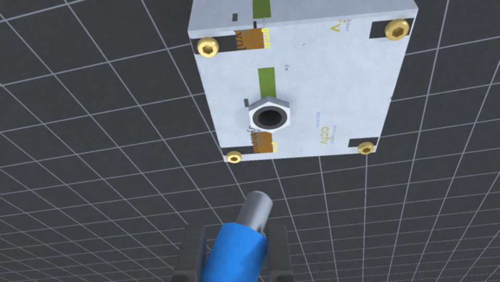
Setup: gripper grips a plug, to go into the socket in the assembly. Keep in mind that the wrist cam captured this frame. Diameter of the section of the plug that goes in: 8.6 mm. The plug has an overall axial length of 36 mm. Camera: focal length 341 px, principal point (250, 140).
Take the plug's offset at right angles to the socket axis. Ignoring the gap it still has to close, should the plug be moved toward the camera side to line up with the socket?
No
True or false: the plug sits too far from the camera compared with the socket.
False
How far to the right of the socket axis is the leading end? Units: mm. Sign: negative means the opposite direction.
-4.2
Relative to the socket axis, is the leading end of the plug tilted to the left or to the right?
Right
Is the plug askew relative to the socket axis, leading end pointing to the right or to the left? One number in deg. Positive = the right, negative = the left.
+21.3
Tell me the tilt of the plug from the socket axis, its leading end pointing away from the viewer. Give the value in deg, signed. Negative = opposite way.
-0.6
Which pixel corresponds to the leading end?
(261, 196)
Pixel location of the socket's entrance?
(269, 118)
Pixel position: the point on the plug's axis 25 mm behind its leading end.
(231, 271)
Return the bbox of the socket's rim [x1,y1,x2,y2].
[257, 109, 281, 126]
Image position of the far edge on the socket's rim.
(270, 126)
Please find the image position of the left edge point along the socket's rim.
(257, 118)
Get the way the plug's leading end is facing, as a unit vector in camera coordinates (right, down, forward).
[0.36, -0.75, 0.56]
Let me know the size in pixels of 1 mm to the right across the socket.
2.6
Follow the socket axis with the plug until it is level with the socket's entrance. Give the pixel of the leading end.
(258, 115)
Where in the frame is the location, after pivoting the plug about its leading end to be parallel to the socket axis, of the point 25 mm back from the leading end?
(263, 277)
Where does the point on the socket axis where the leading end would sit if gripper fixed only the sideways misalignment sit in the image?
(274, 198)
